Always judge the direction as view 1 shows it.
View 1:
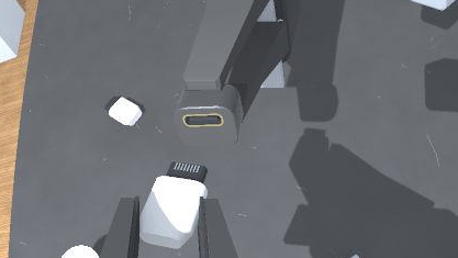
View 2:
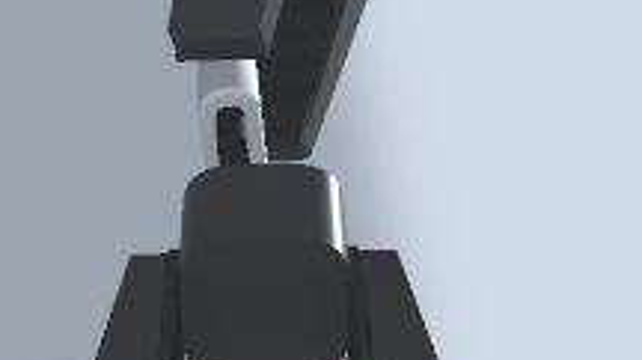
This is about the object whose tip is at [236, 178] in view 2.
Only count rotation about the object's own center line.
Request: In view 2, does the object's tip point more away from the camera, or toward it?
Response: Toward
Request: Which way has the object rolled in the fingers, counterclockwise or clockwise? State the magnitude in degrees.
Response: 11° counterclockwise
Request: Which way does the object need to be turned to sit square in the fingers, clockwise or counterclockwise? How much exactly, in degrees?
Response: 11° clockwise
